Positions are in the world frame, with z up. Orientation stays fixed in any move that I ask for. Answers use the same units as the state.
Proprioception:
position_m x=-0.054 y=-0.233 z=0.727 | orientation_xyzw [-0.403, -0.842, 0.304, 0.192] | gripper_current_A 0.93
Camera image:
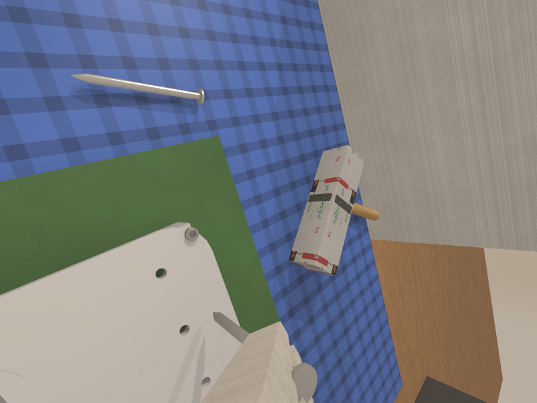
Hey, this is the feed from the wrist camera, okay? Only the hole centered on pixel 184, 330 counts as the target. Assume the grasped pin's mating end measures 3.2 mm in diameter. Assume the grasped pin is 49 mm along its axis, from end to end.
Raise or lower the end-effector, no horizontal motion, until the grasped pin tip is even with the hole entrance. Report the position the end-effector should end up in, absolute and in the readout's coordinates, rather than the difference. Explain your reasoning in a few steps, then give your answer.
Now at x=-0.054 y=-0.233 z=0.727
Move by x=0.000 y=0.000 z=-0.006
x: -0.054 + 0.000 = -0.054
y: -0.233 + 0.000 = -0.233
z: 0.727 - 0.006 = 0.721
Answer: x=-0.054 y=-0.233 z=0.721
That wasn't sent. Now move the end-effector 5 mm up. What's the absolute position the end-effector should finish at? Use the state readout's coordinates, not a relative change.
x=-0.054 y=-0.233 z=0.732
